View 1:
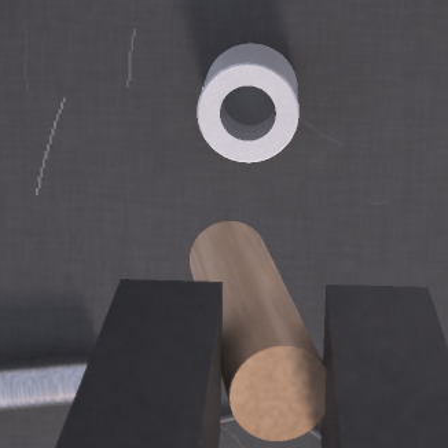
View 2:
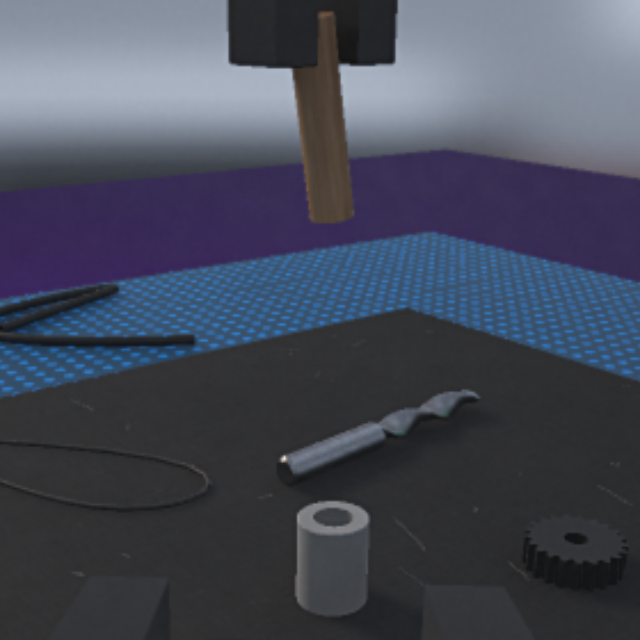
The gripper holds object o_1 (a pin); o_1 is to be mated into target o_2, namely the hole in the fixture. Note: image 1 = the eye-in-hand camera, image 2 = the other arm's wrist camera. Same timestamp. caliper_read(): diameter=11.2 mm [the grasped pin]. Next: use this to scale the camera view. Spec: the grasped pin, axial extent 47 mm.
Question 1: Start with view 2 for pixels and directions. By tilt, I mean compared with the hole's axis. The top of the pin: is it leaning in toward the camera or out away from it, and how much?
In toward the camera, 6 degrees
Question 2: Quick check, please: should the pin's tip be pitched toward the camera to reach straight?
Yes
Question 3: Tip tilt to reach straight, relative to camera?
6° toward the camera.
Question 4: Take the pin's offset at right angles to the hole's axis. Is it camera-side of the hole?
No.
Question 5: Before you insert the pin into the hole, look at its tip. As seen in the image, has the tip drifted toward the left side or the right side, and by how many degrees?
The right side, 7 degrees
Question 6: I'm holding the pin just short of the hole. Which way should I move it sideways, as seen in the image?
Right.
